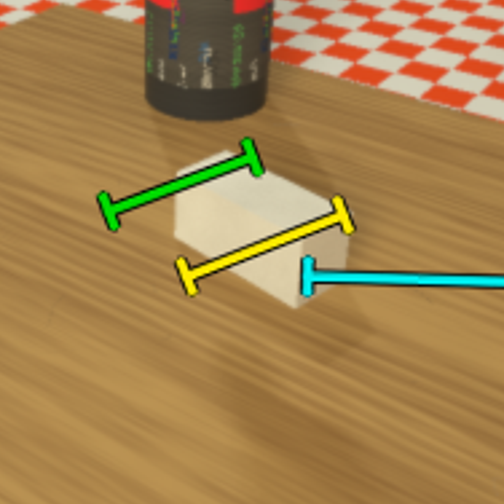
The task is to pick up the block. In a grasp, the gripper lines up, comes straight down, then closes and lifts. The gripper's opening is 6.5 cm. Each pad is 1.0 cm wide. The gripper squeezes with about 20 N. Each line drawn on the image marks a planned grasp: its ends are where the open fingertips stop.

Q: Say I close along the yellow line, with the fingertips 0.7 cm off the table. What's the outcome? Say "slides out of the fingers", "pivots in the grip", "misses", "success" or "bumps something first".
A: success
